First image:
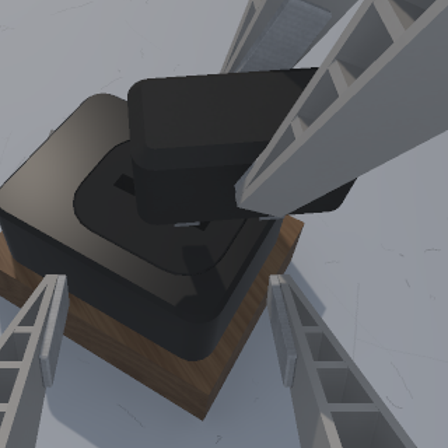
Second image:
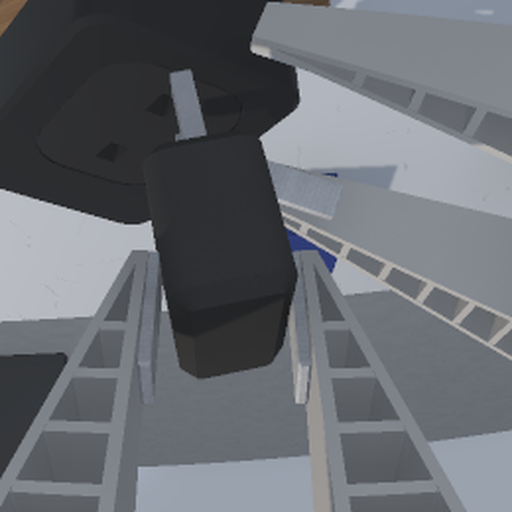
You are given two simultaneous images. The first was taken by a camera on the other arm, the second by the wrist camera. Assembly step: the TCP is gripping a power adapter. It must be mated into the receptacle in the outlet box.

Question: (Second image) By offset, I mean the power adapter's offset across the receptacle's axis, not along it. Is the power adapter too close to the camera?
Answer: Yes.
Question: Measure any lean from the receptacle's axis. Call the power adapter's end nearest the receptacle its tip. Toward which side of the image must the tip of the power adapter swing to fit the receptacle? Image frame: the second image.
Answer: Right
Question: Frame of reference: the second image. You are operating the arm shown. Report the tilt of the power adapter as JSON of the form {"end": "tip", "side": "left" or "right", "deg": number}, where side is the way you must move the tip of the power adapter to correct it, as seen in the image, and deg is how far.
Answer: {"end": "tip", "side": "right", "deg": 10}
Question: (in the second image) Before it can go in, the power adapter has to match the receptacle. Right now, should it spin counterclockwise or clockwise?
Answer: clockwise
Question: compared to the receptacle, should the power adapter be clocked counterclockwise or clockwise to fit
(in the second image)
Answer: clockwise
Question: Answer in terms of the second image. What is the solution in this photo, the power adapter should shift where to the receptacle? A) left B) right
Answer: A
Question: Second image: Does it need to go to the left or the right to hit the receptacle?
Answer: left
